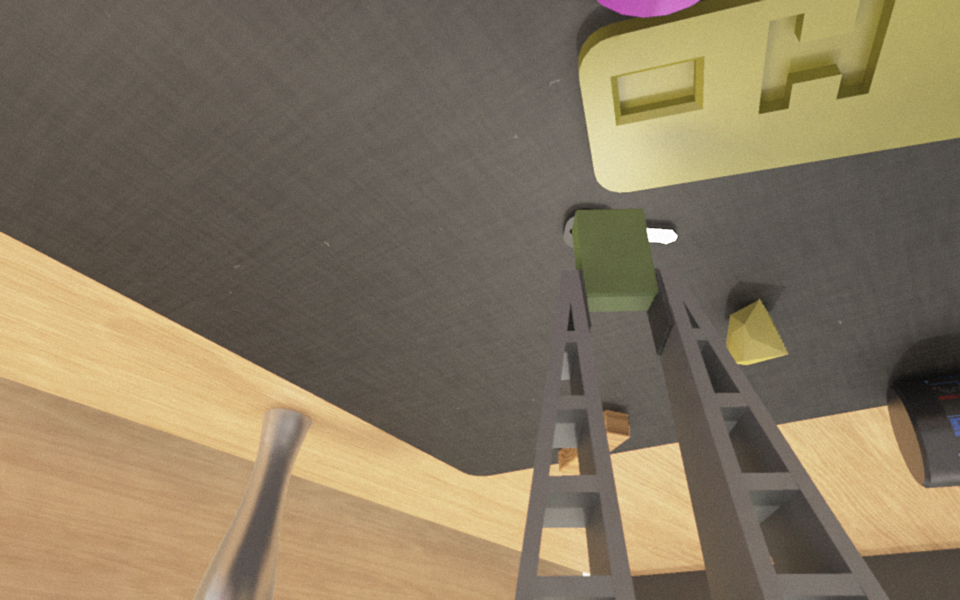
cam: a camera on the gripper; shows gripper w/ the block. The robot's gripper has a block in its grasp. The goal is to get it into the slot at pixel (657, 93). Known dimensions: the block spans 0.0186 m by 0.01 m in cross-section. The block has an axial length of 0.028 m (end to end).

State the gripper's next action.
Tilt the block's rear end 10° toward the camera, pivoting on its leading end. Roll it 15° counterclockwise, as seen from its rear end. Shift the block 20 mm right and 7 mm toward the camera. Then slide it straight in.
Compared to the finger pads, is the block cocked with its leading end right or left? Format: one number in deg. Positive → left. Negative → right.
0
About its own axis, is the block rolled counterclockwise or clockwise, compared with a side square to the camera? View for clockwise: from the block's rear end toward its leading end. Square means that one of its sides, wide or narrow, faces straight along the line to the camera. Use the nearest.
clockwise
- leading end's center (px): x=606, y=218
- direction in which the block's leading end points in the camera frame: [-0.01, -0.89, 0.46]
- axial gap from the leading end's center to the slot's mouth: 42 mm
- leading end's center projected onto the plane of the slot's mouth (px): x=597, y=127
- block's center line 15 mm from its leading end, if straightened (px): x=610, y=257
